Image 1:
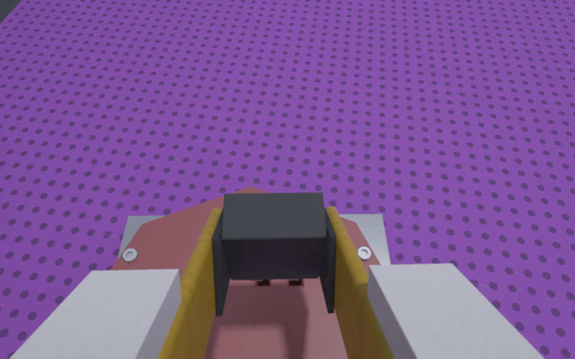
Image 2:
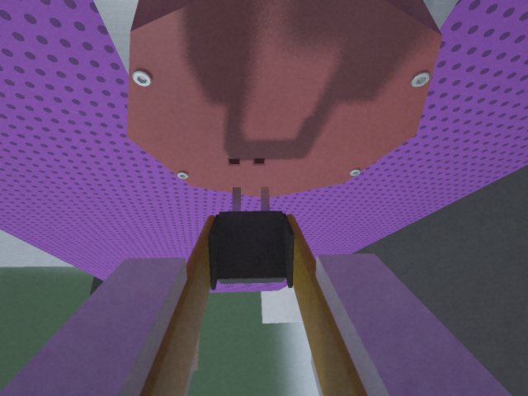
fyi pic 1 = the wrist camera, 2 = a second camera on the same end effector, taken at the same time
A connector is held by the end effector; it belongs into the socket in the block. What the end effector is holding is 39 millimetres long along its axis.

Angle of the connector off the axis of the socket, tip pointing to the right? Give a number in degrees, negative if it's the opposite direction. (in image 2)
1
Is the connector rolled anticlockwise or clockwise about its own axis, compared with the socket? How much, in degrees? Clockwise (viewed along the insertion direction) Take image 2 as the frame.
anticlockwise, 1°
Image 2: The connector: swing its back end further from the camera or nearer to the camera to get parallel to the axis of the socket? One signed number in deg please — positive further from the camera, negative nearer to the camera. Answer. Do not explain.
-2
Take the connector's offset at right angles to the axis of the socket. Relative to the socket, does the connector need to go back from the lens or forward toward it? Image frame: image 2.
Back from the lens, 5 mm.
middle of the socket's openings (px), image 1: (279, 278)
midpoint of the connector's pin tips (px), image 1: (274, 275)
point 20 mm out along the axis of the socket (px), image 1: (278, 256)
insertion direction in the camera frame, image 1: [0.00, 0.56, 0.83]
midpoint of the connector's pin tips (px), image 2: (250, 189)
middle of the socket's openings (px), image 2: (247, 162)
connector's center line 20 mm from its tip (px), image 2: (251, 233)
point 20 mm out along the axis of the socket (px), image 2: (248, 199)
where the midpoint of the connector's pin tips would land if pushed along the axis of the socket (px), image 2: (249, 156)
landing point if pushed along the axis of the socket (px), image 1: (276, 292)
